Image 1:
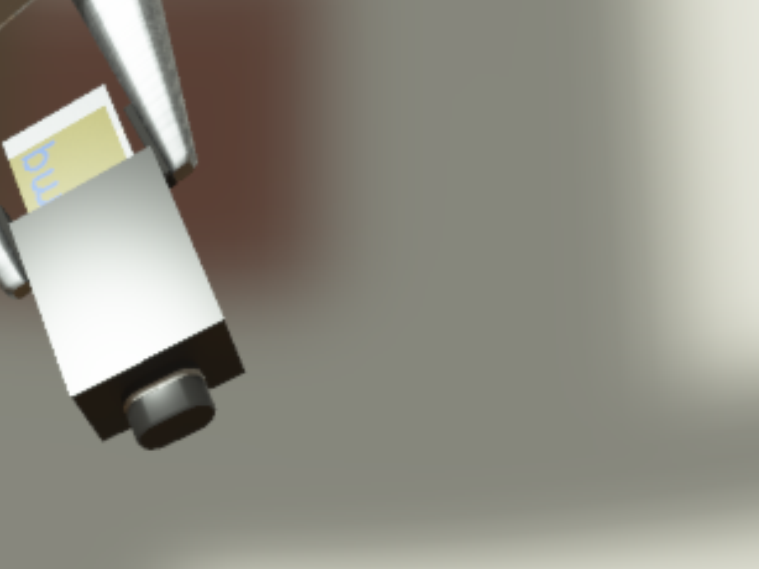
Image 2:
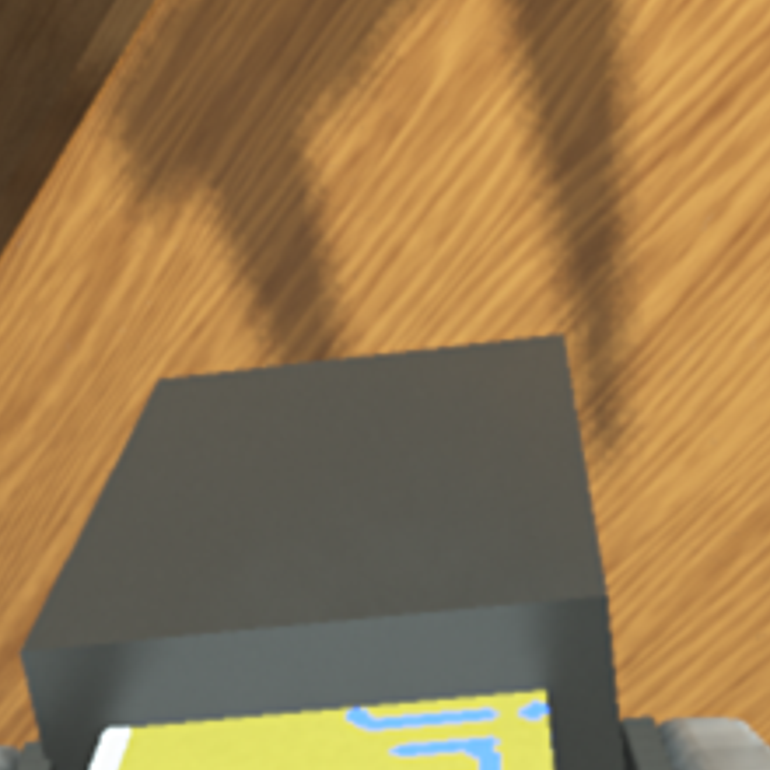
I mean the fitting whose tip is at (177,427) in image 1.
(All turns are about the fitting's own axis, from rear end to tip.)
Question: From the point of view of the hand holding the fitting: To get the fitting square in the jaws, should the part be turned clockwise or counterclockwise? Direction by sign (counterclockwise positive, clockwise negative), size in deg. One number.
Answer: -6

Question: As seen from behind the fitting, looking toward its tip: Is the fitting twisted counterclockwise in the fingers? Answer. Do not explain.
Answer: yes

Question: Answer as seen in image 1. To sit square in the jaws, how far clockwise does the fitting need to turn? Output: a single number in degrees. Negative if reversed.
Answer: -6

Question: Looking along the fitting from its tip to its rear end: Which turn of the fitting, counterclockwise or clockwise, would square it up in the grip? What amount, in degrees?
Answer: 6 degrees counterclockwise

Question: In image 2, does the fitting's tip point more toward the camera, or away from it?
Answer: away
